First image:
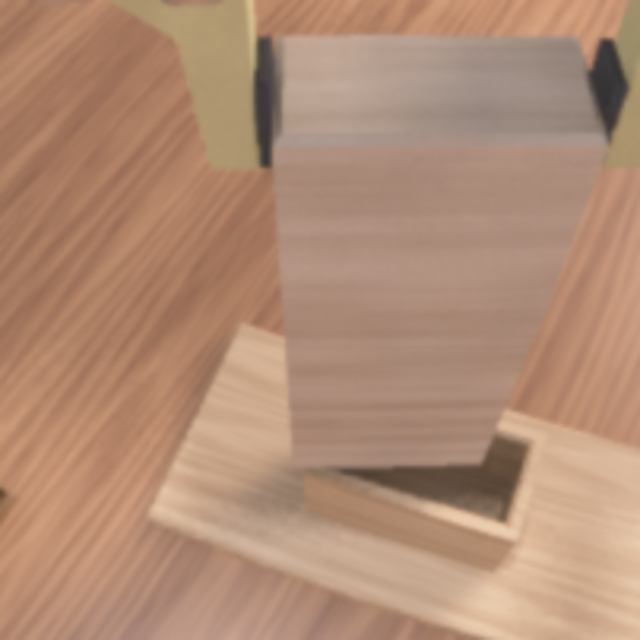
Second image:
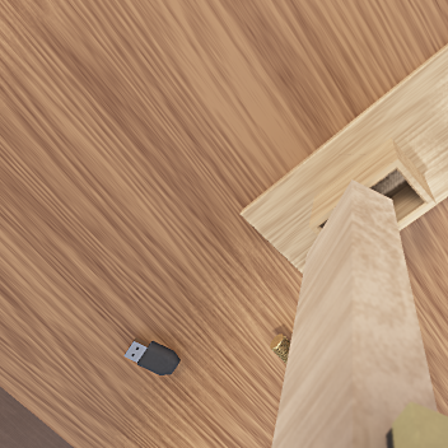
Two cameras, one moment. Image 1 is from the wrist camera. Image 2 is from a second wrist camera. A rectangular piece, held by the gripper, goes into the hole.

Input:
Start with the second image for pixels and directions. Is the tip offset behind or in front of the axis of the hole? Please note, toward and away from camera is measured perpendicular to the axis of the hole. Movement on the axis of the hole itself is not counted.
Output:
Behind

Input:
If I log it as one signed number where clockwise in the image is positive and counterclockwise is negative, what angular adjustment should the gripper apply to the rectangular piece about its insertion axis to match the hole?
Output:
21°

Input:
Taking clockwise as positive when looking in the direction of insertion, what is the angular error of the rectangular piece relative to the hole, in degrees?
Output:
-21°

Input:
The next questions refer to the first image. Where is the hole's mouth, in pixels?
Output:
(428, 454)

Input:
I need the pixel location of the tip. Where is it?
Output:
(385, 428)

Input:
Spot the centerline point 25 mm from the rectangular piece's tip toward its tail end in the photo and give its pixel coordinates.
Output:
(393, 381)

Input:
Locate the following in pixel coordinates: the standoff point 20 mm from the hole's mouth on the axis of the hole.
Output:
(439, 420)

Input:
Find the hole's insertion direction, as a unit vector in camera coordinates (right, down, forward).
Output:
[0.01, 0.63, 0.78]

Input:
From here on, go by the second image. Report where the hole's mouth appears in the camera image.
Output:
(372, 215)

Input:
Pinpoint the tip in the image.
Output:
(348, 226)

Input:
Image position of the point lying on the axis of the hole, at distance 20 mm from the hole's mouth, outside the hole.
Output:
(374, 241)

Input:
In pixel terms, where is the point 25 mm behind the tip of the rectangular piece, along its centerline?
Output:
(347, 261)

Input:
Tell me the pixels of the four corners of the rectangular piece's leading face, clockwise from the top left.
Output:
(353, 181), (388, 199), (344, 267), (310, 252)

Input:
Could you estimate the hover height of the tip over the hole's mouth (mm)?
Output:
0.2

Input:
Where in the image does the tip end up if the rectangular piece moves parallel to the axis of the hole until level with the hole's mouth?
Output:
(348, 226)

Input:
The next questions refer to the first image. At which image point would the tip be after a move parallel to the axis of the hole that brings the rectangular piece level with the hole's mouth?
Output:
(385, 428)

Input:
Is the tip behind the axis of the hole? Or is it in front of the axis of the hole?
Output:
Behind

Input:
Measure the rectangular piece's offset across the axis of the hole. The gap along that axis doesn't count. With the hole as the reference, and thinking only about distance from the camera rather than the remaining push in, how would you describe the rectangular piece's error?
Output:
Further from the camera than the target
